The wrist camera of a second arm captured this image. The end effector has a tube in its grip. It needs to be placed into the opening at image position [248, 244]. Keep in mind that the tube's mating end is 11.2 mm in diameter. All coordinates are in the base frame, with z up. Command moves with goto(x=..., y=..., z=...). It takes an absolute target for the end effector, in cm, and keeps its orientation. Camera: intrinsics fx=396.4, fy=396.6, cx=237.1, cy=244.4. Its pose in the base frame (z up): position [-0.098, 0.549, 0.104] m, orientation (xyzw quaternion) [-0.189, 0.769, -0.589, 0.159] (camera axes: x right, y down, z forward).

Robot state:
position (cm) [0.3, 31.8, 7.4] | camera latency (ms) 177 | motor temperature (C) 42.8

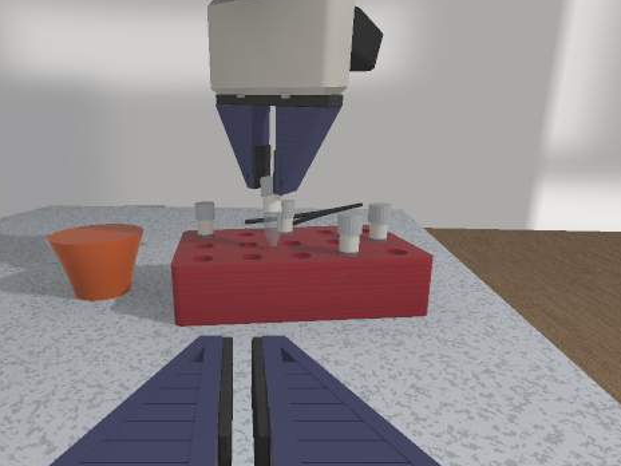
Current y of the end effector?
31.8 cm
